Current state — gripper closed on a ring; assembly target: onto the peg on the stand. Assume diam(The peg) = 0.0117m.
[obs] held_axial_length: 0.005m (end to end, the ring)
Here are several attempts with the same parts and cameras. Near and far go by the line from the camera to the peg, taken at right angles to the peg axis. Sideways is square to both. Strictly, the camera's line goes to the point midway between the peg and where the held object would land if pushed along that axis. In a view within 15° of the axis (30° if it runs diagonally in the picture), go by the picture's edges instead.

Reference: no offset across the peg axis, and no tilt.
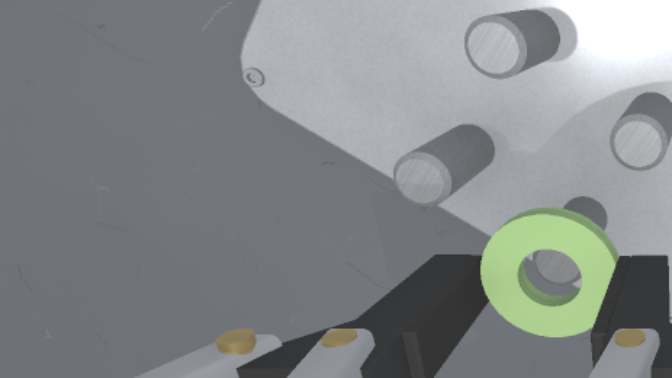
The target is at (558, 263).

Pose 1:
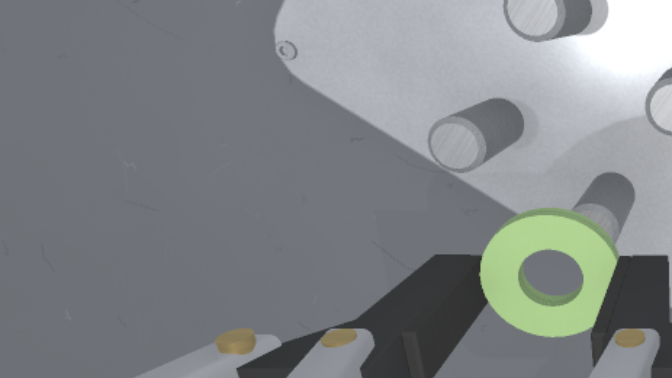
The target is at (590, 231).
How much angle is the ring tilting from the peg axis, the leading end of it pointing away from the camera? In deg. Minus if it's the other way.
0
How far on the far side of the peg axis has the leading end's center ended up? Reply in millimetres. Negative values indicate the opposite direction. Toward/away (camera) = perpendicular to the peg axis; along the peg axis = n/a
10
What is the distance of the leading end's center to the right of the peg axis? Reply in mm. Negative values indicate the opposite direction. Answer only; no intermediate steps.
-2

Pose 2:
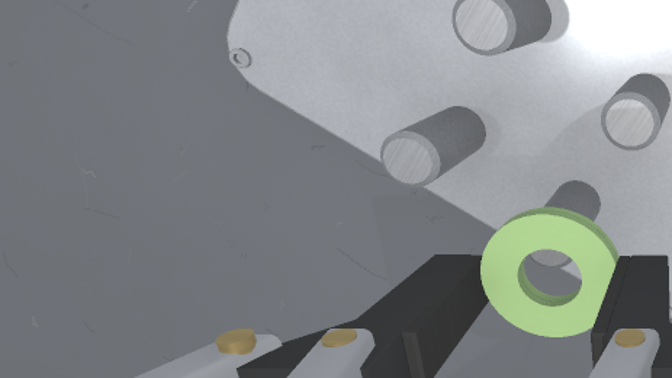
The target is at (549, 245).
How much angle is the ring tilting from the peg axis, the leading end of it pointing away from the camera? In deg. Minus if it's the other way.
0
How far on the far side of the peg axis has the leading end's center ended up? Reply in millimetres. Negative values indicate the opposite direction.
3
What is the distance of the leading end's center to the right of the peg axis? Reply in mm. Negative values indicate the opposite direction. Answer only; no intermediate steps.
4

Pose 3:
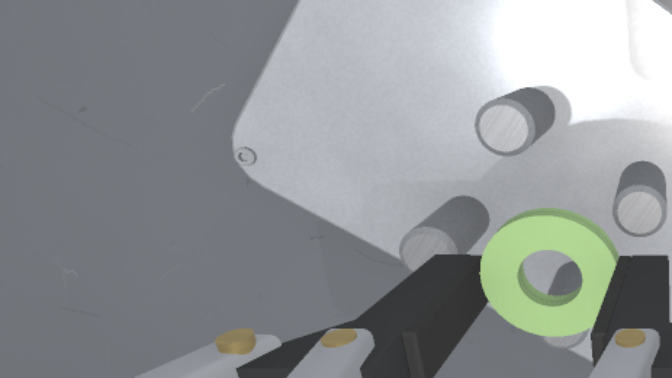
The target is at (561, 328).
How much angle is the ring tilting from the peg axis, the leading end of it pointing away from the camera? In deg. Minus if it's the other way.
-7
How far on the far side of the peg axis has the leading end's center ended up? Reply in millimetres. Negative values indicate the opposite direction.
-14
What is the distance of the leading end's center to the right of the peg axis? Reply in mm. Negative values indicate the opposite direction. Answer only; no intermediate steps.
-6

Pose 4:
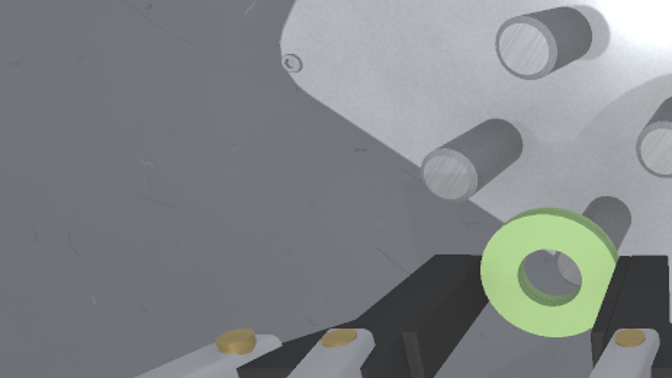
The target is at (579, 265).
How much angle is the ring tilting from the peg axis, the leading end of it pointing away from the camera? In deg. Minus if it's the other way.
3
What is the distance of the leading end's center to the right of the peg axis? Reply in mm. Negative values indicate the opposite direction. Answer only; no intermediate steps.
-4

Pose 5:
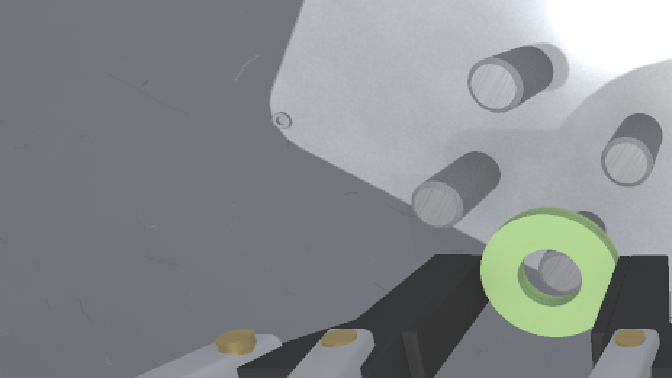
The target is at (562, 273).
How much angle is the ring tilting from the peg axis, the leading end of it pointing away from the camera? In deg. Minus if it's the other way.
0
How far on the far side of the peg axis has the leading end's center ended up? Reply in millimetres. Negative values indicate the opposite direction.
-9

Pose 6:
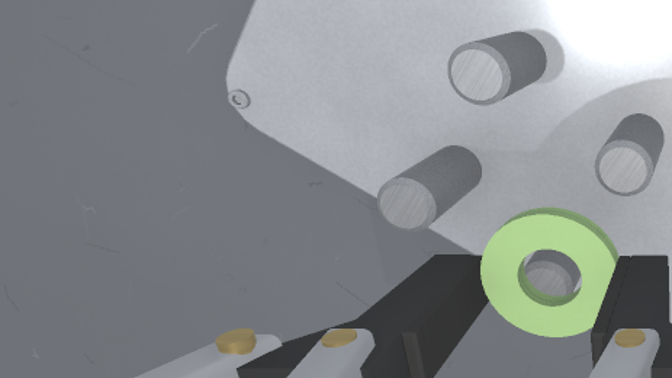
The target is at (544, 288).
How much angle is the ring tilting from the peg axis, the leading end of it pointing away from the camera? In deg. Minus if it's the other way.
0
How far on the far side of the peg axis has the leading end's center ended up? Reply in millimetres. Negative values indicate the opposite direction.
-5
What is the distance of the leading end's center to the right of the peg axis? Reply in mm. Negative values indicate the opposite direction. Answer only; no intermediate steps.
0

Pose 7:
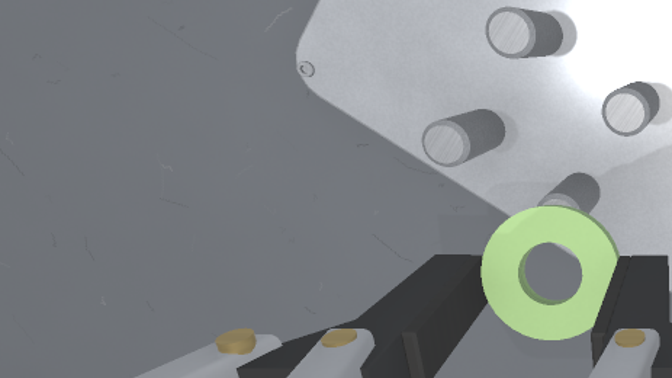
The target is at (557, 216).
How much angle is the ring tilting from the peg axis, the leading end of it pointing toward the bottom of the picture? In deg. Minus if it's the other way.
11
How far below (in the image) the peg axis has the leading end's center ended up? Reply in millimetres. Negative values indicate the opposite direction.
4
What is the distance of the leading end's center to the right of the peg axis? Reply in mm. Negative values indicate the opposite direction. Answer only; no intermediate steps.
7
